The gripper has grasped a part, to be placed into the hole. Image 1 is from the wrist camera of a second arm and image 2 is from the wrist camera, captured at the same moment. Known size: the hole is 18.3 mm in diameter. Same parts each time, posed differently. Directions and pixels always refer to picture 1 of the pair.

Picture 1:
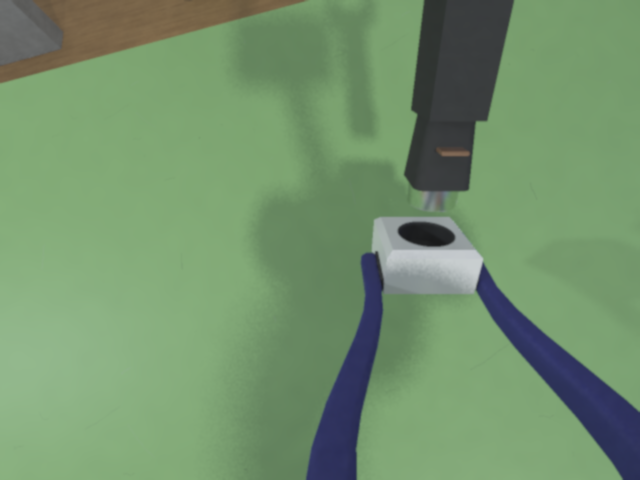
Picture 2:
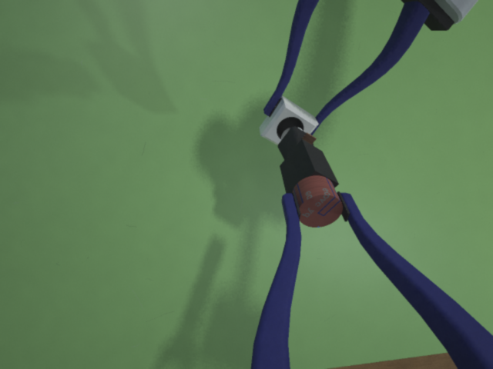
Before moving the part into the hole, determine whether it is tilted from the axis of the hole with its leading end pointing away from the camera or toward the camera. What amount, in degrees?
0 degrees
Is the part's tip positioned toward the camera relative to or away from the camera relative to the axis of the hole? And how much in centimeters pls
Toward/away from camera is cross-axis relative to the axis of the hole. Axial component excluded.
0.0 cm
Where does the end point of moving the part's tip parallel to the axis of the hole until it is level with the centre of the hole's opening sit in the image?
(425, 233)

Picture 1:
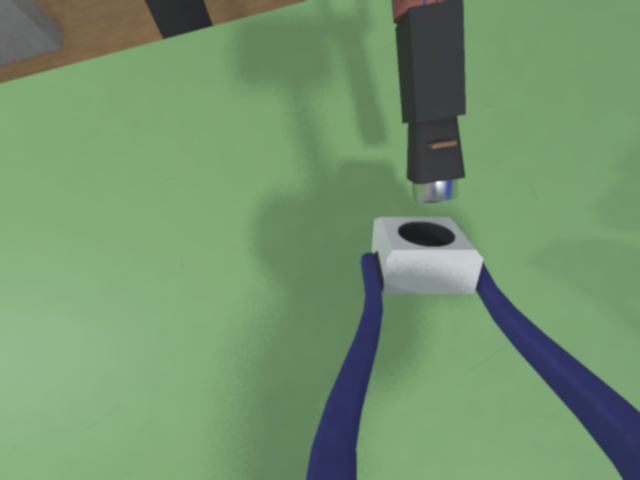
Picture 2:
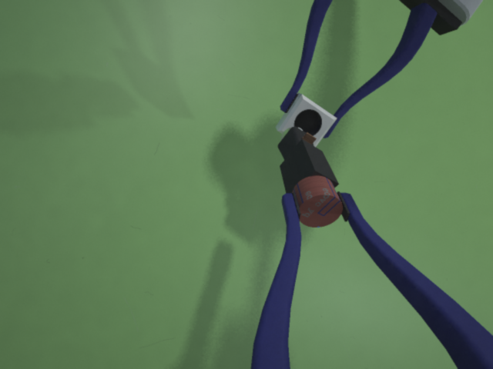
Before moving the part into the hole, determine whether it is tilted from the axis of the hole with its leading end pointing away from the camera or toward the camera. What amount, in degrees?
Toward, 8 degrees
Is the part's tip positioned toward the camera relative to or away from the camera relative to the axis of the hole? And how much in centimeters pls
Away, 1.4 cm
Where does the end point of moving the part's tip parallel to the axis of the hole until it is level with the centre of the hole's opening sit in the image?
(431, 218)

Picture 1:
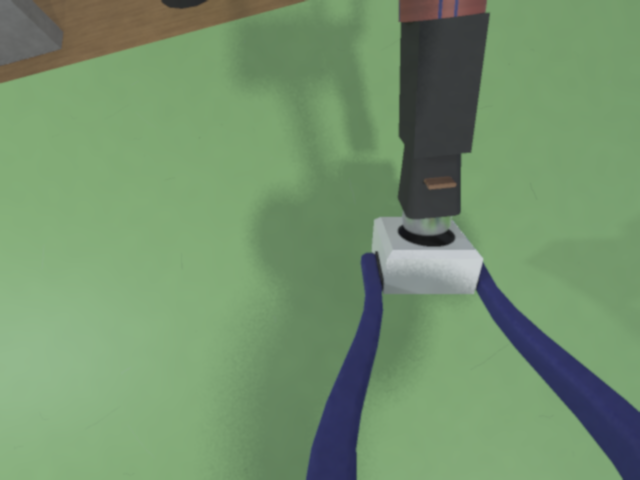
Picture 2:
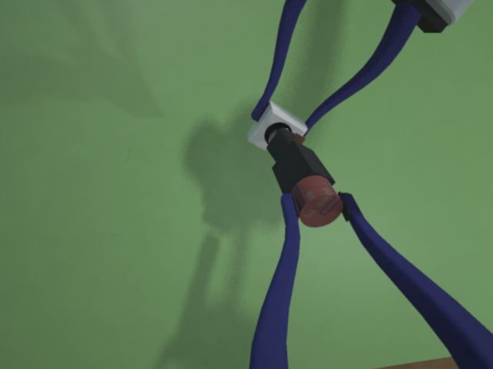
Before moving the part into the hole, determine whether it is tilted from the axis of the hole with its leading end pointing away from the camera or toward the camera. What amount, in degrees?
Away, 6 degrees
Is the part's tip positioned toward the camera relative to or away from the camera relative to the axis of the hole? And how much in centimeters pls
Toward, 0.1 cm
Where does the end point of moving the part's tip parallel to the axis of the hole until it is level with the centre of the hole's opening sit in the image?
(424, 233)
